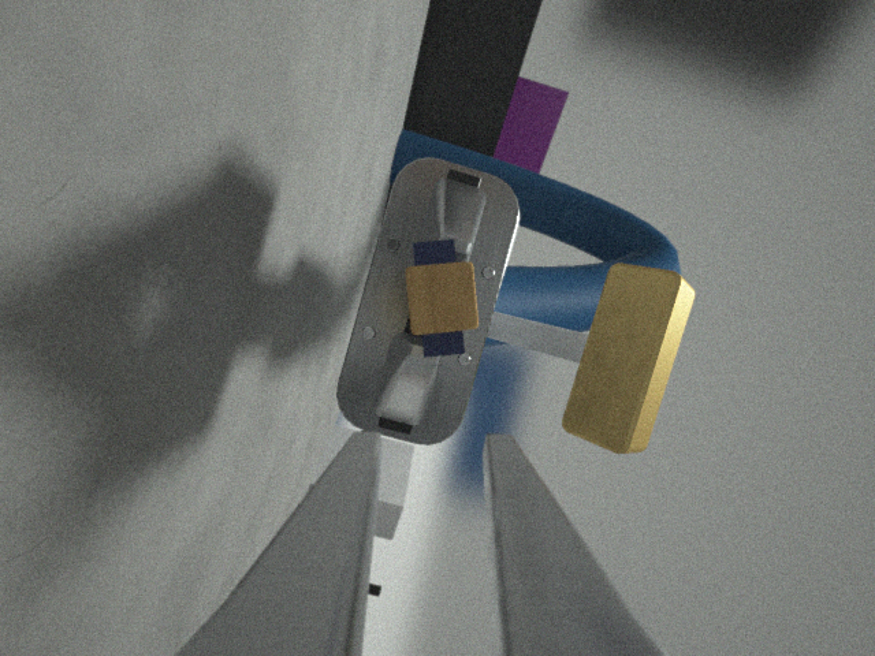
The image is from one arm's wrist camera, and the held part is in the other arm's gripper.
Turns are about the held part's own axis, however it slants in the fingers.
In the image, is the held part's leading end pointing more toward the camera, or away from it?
toward

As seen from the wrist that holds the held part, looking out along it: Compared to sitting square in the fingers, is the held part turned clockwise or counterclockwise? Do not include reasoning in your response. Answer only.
clockwise
